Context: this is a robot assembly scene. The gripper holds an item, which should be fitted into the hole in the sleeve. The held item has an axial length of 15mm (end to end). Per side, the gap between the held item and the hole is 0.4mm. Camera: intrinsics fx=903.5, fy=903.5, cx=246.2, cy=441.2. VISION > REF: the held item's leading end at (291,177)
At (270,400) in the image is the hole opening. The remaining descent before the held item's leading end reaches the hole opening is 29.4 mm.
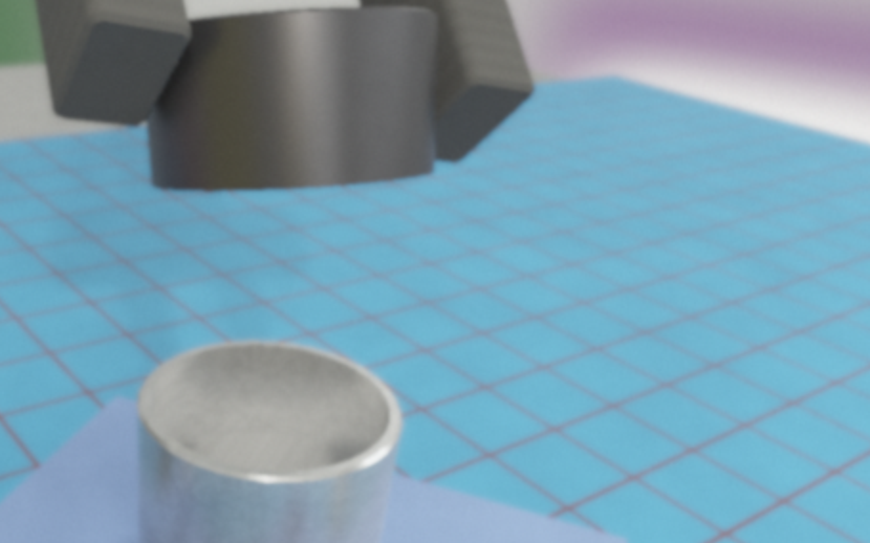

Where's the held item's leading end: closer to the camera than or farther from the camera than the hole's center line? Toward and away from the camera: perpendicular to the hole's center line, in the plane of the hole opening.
Closer

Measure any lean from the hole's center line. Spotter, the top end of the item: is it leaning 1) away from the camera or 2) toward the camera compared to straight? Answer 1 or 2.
1

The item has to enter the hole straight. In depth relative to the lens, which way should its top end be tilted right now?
Toward the lens

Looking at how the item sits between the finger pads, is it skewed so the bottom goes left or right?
Right

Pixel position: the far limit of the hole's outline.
(275,345)

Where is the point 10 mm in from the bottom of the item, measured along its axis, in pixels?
(288,75)

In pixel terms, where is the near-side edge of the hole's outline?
(263,470)

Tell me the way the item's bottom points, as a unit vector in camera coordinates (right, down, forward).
[0.05, 0.94, 0.34]

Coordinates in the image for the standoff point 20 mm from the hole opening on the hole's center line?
(283,251)

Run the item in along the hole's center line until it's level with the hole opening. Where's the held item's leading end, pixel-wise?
(270,412)

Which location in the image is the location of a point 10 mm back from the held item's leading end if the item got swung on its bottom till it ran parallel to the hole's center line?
(300,78)
